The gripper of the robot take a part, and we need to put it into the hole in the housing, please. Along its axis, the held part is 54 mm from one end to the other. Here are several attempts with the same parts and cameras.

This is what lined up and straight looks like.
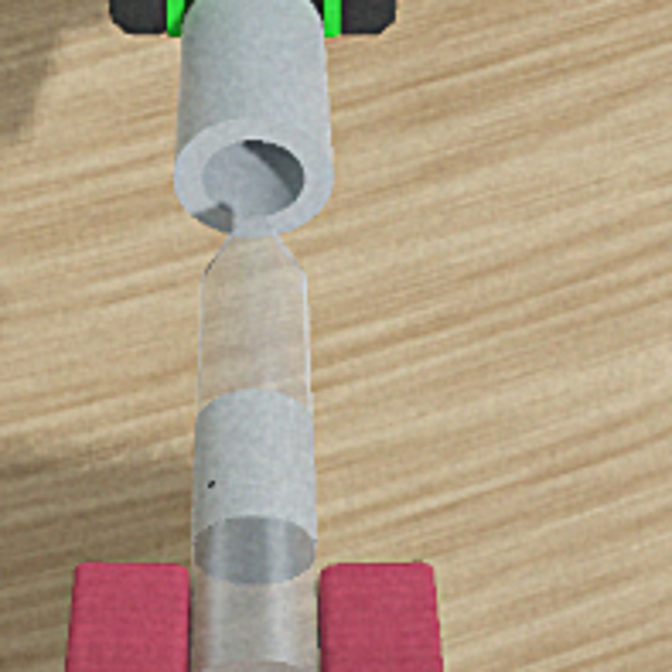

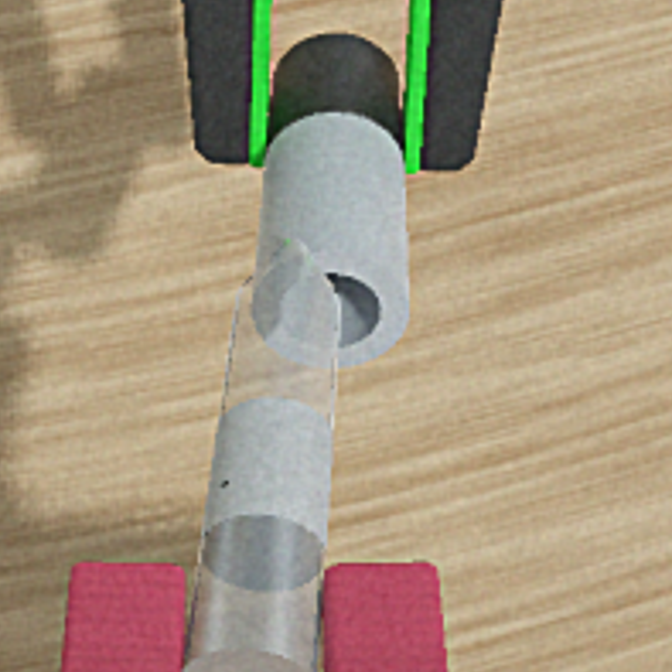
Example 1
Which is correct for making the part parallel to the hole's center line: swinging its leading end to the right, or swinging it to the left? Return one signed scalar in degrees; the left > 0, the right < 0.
1
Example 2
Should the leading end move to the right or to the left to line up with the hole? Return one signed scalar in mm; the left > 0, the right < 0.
-4.1
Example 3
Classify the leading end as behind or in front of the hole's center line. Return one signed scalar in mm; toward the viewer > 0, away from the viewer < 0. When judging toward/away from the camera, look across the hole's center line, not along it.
8.7
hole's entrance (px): (330, 311)

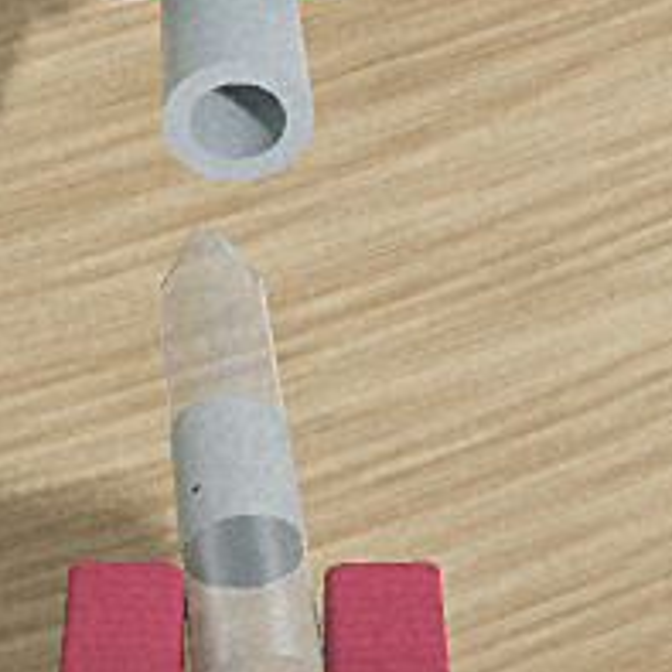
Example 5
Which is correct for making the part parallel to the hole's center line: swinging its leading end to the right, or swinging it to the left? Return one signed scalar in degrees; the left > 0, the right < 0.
-3
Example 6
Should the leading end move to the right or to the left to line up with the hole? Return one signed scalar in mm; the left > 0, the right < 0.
-4.3
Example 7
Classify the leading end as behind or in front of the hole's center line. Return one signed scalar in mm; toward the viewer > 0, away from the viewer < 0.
-1.0
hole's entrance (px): (237, 122)
